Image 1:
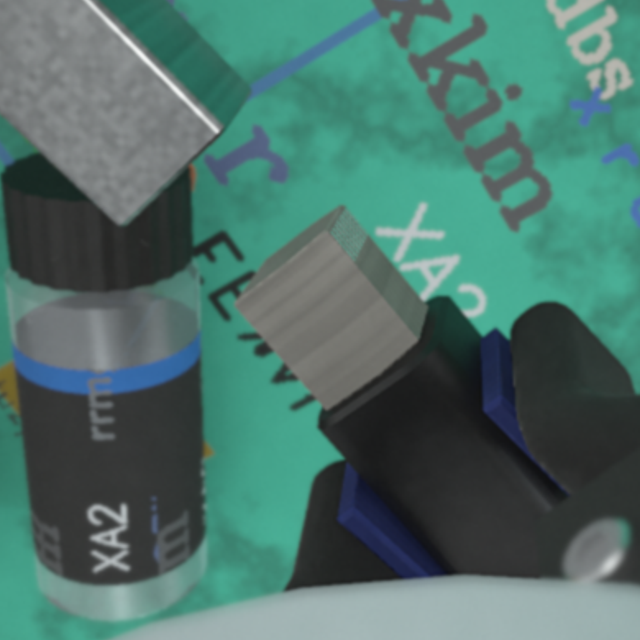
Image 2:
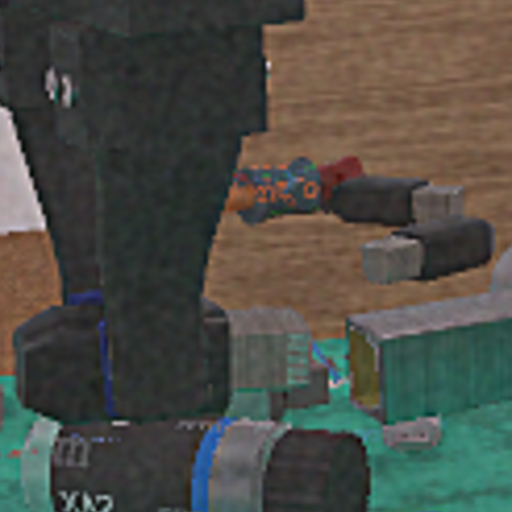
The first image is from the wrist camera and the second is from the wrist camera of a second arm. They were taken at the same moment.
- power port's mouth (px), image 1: (190, 157)
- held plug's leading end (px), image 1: (291, 248)
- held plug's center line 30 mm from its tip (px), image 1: (480, 471)
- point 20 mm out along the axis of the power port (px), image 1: (330, 295)
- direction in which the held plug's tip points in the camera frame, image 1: [-0.62, -0.75, -0.22]
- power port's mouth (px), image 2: (364, 370)
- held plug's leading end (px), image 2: (300, 350)
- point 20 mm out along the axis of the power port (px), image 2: (252, 390)
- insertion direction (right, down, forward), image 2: [0.89, -0.16, 0.42]
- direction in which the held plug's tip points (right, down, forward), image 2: [0.92, -0.06, 0.40]
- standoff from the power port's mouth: 12.3 mm
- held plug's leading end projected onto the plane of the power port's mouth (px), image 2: (369, 338)
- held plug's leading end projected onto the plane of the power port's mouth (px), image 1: (197, 156)
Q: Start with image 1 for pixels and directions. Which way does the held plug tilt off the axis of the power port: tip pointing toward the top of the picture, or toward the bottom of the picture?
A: up
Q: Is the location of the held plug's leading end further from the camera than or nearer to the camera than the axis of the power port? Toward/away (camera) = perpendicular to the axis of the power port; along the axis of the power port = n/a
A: nearer
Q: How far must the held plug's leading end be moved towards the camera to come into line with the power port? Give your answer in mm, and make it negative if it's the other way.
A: -7.2
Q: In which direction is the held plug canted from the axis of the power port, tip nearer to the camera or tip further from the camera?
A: further
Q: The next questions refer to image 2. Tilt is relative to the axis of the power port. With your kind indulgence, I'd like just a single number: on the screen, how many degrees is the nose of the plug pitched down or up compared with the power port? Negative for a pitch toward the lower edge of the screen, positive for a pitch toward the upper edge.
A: -6°
